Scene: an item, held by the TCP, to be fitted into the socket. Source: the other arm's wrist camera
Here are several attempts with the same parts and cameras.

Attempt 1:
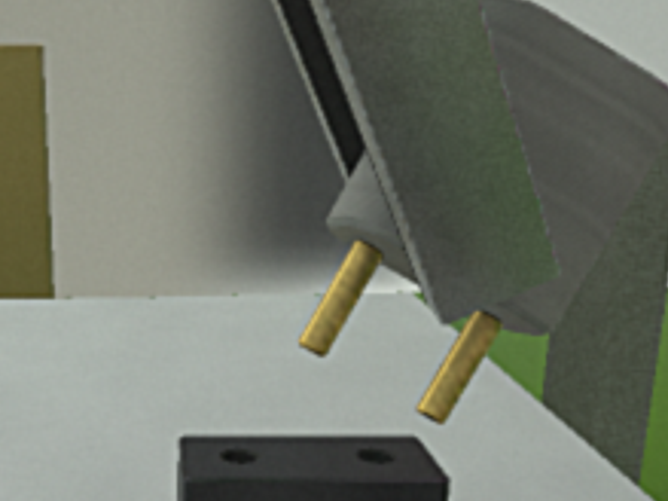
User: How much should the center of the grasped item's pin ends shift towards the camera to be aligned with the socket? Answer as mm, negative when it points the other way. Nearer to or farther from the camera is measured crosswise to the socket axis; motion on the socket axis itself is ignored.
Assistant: 2.0

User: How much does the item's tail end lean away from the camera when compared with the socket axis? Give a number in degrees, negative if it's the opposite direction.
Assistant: 18.2

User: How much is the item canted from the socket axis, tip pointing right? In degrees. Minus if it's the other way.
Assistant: -25.9

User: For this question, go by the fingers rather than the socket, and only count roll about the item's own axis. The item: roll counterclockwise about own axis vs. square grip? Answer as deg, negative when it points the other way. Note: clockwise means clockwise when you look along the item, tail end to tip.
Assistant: -9.9

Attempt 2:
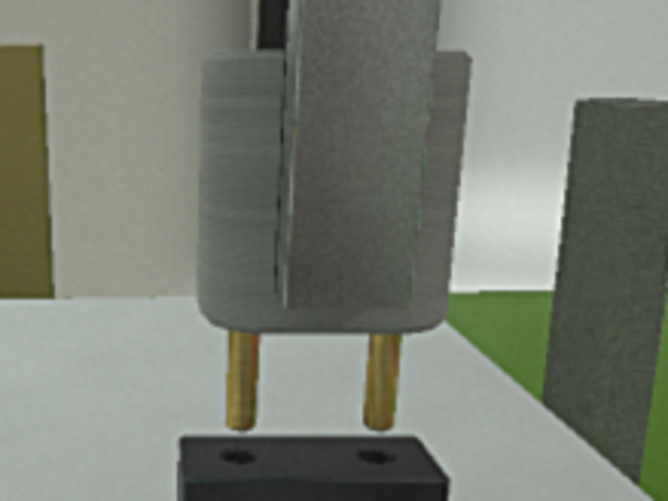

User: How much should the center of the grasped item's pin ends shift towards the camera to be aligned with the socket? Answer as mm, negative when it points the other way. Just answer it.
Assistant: 0.0

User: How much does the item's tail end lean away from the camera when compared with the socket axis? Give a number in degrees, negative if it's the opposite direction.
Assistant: 0.0

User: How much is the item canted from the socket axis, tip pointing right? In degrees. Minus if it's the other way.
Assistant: 0.0

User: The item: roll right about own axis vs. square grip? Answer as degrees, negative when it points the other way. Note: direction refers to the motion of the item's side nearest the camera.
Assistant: 0.0

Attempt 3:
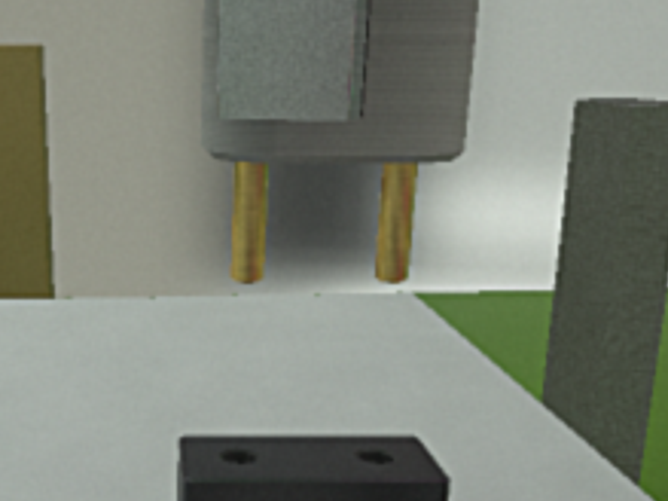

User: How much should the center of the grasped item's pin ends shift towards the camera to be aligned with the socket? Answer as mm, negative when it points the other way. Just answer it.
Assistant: 0.1

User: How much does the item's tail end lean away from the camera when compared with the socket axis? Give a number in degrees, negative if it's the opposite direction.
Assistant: 0.0

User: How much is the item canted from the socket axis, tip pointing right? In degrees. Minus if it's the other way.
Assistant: 0.0

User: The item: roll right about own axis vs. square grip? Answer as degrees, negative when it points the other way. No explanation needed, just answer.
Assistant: 23.2

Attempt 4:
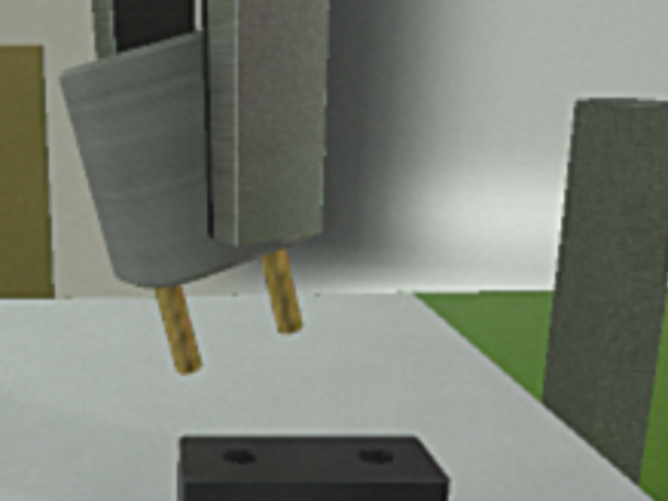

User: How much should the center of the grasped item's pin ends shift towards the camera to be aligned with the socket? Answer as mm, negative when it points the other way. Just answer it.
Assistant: 25.0

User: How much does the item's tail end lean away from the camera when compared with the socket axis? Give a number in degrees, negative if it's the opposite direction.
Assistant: -2.7

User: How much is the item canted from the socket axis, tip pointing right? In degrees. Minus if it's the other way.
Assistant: 15.1

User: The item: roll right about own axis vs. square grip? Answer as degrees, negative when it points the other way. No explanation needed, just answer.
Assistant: -4.4

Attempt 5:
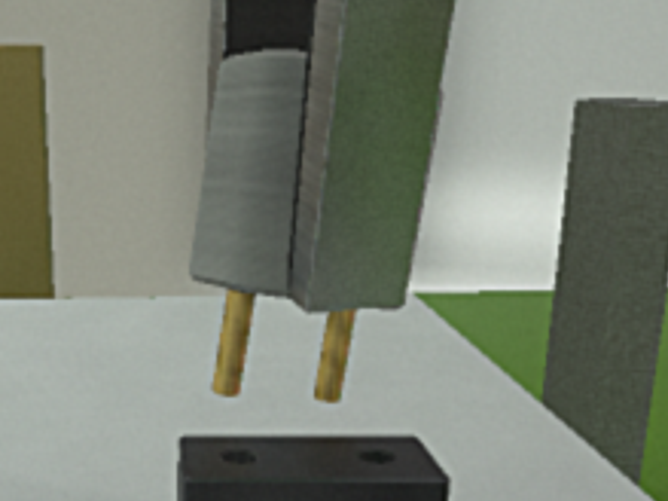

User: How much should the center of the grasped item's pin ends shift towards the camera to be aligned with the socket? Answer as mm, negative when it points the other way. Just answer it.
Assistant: 17.6

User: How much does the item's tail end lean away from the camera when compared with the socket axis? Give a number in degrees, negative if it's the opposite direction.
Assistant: 9.8

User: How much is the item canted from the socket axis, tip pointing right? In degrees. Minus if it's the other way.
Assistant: -6.5

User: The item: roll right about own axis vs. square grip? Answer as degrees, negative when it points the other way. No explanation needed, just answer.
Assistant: 8.0

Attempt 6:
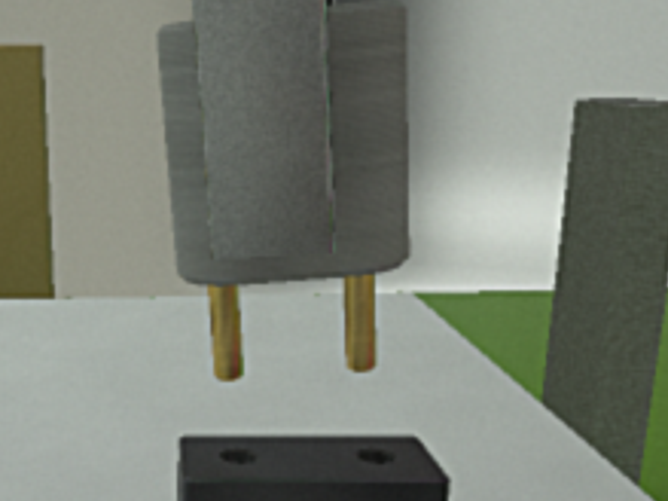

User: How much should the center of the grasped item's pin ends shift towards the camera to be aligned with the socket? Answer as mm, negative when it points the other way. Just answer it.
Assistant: 8.8

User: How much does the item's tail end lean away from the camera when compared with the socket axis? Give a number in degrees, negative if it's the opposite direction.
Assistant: -1.3

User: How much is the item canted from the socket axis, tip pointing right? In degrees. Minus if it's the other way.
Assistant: 5.5

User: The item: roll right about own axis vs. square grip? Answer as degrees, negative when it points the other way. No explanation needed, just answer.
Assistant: 8.5

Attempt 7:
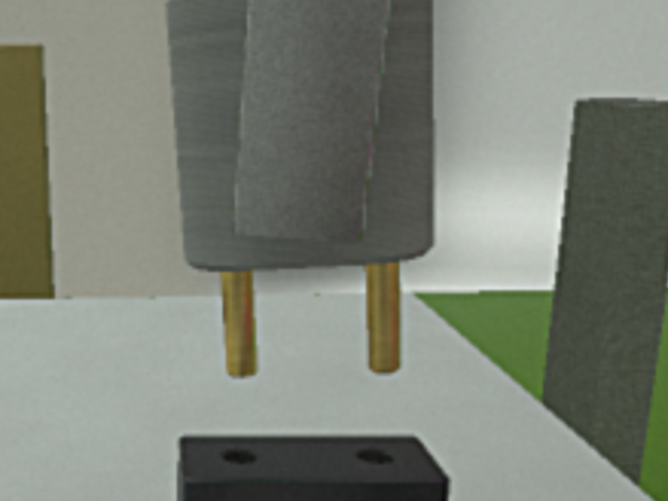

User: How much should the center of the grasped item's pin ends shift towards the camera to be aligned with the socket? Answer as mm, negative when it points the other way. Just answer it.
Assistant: -0.1

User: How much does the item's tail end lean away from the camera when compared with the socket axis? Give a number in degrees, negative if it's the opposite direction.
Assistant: 1.2

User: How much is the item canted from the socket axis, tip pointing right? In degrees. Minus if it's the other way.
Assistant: 5.4

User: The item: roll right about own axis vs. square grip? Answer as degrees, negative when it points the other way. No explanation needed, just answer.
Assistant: 0.1

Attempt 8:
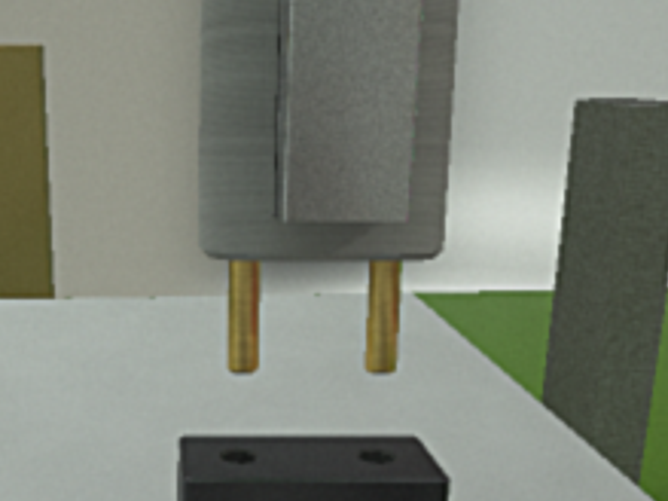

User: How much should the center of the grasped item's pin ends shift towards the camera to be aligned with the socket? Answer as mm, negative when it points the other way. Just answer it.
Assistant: 2.5

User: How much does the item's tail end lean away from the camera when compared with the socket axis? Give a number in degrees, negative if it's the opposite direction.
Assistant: 5.4

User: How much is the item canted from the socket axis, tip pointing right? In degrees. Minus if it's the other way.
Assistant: 1.3

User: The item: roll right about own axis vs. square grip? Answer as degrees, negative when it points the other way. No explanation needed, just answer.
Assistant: -1.8
